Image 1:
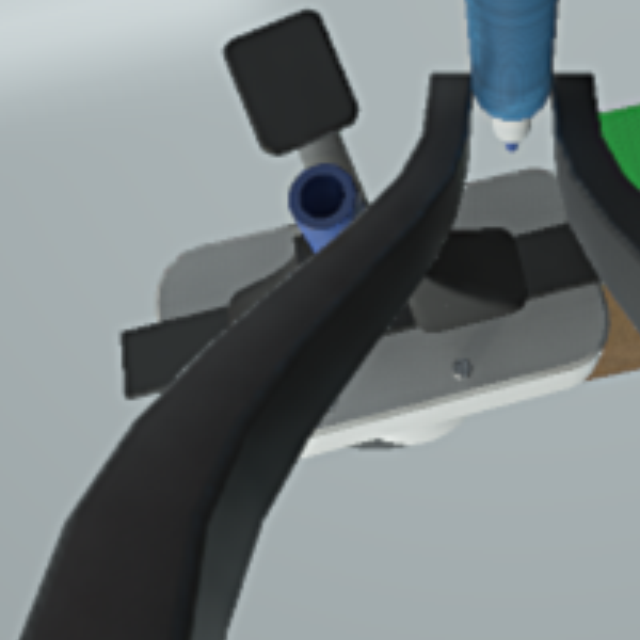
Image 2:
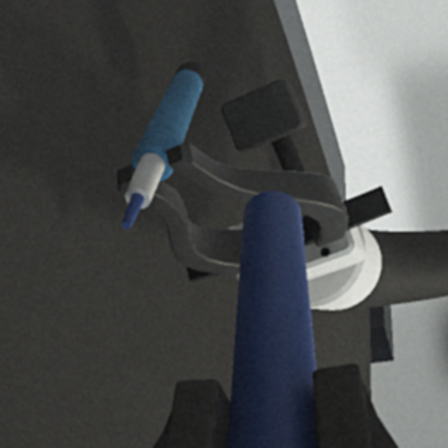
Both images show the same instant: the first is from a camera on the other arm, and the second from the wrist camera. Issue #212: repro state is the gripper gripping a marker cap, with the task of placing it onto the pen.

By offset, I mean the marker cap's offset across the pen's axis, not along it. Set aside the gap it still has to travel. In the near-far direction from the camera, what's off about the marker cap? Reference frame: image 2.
It's too near the camera.
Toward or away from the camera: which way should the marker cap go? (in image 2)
Away from the camera
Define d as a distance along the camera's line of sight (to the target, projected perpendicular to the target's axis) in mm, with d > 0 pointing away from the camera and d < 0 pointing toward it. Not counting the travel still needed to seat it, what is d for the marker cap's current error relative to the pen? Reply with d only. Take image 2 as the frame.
-14.7
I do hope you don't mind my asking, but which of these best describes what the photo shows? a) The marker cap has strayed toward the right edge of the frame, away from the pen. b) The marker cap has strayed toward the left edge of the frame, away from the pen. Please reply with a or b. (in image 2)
a
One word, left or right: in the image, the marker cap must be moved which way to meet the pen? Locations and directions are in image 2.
left
